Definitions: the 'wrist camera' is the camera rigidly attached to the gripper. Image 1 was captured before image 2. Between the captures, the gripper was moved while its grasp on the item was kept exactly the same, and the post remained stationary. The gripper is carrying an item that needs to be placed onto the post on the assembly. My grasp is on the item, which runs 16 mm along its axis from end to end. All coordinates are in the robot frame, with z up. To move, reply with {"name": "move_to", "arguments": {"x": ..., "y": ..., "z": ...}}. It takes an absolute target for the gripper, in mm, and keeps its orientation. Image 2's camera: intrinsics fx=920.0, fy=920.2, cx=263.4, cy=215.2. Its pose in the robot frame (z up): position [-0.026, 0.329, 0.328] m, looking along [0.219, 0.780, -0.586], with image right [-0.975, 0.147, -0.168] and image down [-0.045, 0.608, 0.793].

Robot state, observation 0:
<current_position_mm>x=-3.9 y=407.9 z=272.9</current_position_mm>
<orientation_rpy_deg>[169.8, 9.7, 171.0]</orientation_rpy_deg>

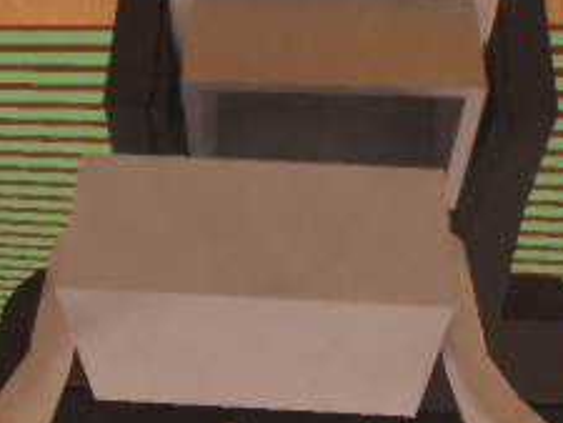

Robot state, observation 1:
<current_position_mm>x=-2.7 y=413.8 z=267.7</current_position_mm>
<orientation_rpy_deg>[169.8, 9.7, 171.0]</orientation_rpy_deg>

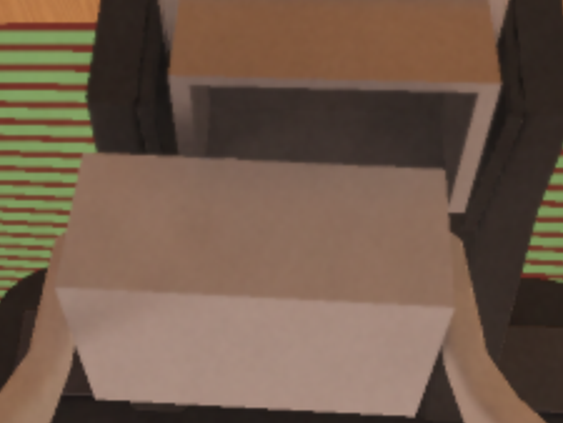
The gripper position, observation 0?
x=-3.9 y=407.9 z=272.9
